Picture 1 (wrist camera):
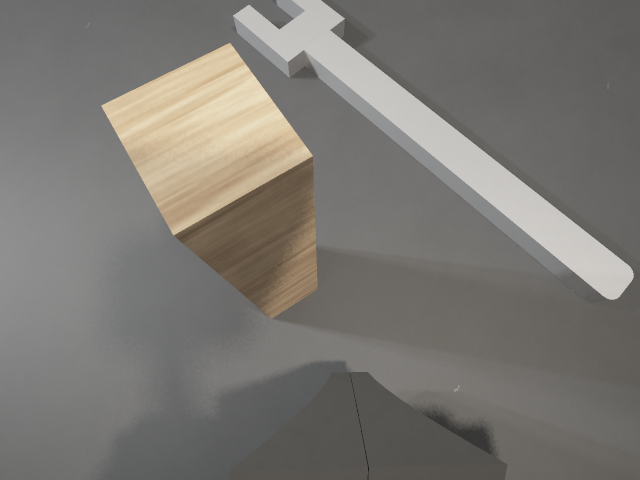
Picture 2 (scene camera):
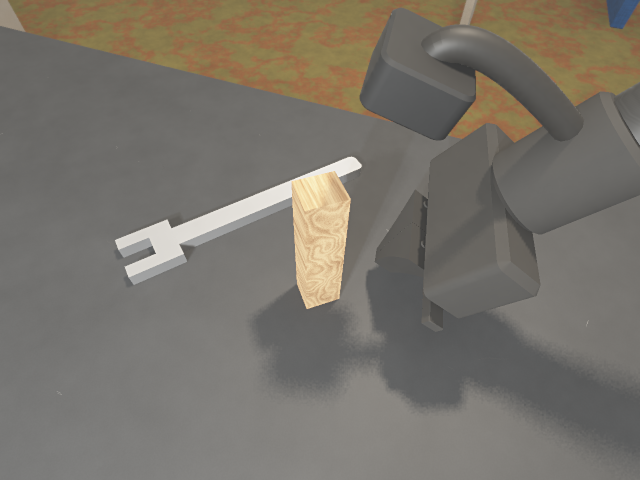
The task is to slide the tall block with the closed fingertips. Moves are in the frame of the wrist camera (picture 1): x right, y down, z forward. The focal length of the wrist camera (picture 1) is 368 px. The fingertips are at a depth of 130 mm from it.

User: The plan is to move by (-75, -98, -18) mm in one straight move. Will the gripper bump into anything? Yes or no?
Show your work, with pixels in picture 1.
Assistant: Path of the gripper's tip: (349, 390) to (105, 90)
Height above the table: 16 mm to 64 mm
After 34 mm, a finger hits the tall block at (270, 297).
Answer: Yes
